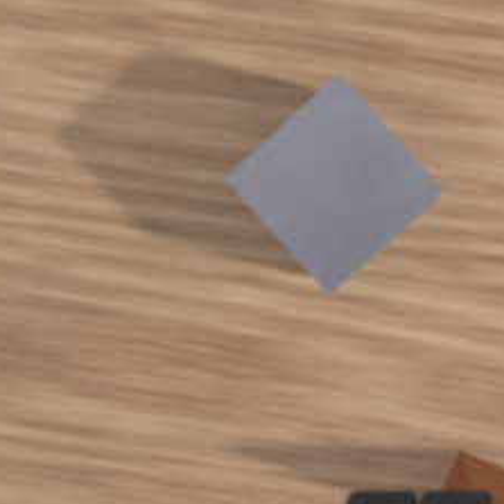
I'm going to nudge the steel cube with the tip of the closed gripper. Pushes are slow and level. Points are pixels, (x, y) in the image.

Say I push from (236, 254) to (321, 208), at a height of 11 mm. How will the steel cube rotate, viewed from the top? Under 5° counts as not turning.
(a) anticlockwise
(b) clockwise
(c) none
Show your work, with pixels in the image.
In the image, it goes mostly right.
The center of mass is at (341, 190). Projected to the push's height, it's at (345, 192).
The push's line passes through the center of mass.
Pushing right, through the center of mass, slides it with almost no turn.
Answer: c
